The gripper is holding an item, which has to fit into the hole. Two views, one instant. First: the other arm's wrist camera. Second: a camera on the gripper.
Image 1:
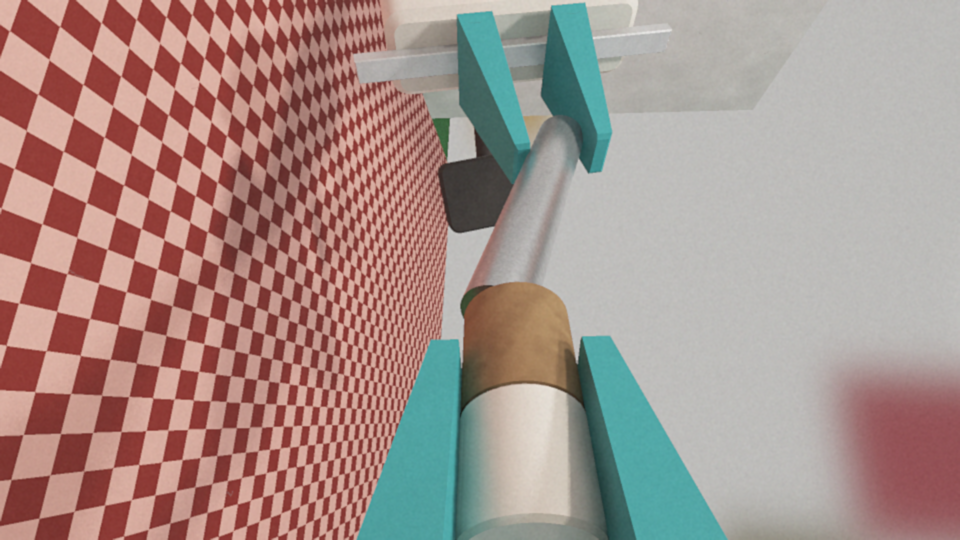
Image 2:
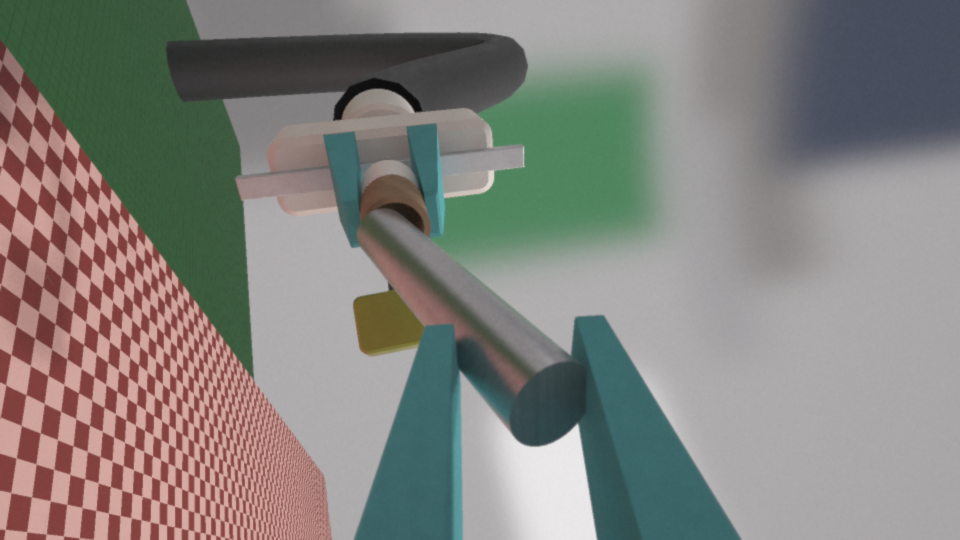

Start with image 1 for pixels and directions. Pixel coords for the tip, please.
[495, 314]
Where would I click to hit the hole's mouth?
[515, 320]
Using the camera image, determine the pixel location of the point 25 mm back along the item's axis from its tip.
[518, 251]
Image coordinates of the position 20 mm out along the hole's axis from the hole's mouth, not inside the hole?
[511, 264]
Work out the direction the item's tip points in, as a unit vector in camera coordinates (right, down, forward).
[-0.27, 0.60, -0.75]
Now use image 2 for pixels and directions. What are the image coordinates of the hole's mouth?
[396, 229]
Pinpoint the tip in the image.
[382, 233]
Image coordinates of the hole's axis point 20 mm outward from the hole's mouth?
[399, 253]
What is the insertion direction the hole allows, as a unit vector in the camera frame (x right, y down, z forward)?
[-0.20, -0.43, 0.88]
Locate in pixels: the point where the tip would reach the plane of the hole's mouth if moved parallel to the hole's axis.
[382, 231]
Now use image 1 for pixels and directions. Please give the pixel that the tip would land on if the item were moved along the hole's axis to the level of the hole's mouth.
[495, 321]
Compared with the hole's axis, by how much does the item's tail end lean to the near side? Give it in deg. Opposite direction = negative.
-2
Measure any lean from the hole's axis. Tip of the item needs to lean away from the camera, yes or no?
Yes
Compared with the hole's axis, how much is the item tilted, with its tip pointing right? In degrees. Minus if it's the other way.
-15
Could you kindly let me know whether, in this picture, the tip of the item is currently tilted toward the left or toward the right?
The tip is tilted toward the left.
